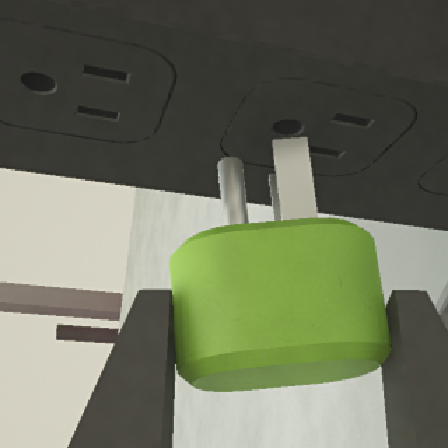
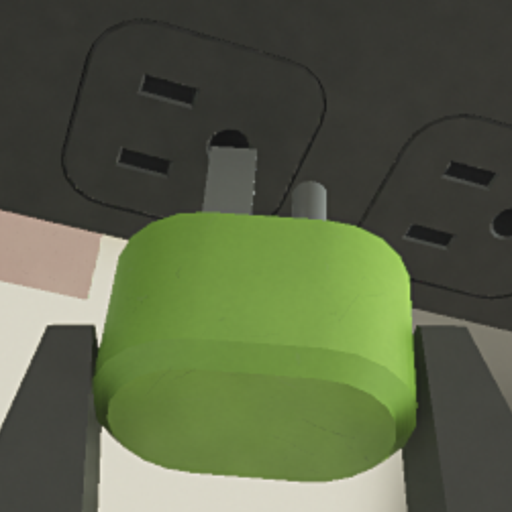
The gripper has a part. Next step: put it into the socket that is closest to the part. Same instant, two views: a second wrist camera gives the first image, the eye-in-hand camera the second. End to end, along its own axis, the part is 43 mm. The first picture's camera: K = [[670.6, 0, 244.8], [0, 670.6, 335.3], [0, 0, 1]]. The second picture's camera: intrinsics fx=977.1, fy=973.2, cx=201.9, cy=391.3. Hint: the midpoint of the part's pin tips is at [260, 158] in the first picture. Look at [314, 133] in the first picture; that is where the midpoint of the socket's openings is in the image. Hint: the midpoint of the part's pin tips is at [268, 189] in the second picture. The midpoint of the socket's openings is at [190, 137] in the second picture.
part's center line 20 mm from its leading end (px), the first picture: [271, 255]
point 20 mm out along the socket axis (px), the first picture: [317, 226]
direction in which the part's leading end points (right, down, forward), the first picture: [-0.10, -0.96, 0.26]
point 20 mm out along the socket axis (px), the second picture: [190, 228]
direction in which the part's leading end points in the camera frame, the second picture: [0.09, -0.78, 0.63]
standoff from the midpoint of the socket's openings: 7.5 mm
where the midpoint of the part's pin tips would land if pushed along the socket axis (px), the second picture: [265, 157]
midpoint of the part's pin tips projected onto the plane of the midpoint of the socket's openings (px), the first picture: [259, 124]
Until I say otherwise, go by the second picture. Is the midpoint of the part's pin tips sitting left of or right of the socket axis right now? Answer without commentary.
right
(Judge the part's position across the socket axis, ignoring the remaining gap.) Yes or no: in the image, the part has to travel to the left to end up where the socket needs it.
Yes
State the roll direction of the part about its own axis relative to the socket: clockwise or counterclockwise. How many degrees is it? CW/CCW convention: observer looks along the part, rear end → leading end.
17° counterclockwise
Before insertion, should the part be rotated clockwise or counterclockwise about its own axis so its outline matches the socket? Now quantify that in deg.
17° clockwise
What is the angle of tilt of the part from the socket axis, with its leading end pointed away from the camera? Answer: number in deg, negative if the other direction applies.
-1
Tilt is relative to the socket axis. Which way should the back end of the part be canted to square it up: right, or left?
It should be canted right.
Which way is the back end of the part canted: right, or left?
It's canted left.
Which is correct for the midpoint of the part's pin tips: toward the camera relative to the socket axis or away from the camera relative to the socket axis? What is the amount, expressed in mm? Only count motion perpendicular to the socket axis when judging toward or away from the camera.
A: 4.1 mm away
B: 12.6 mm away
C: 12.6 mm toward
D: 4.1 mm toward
A
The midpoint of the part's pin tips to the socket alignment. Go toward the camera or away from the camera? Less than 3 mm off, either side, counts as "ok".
toward
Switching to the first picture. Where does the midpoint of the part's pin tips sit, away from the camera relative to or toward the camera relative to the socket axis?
toward
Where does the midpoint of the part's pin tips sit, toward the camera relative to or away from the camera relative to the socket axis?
toward
